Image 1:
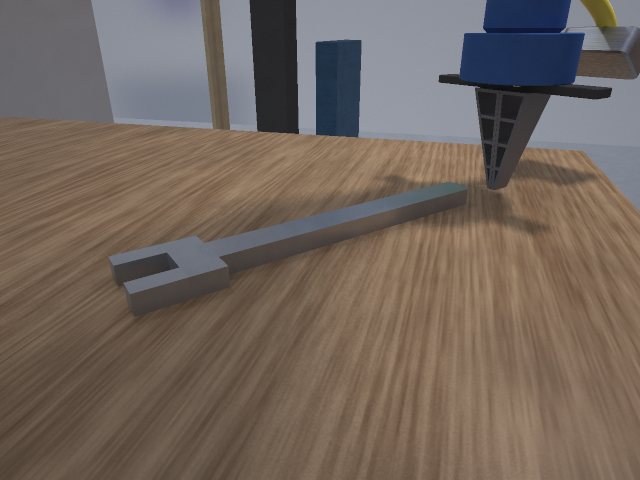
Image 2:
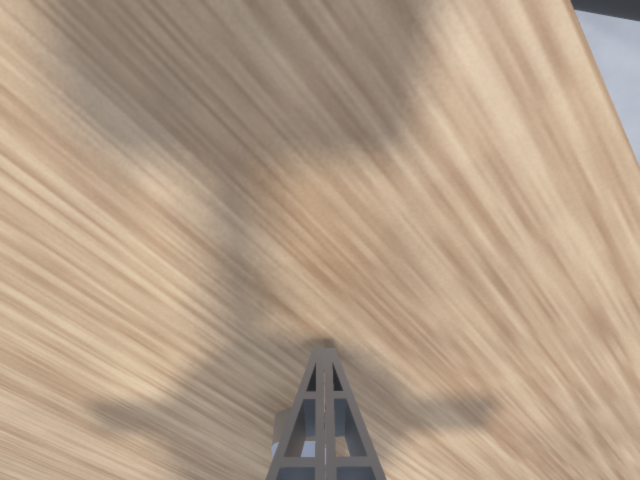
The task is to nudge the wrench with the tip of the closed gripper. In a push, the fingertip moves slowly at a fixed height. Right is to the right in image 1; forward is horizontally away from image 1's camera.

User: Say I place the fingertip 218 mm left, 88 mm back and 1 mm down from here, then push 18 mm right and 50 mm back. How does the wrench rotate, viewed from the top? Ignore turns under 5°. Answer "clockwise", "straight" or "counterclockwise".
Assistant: counterclockwise
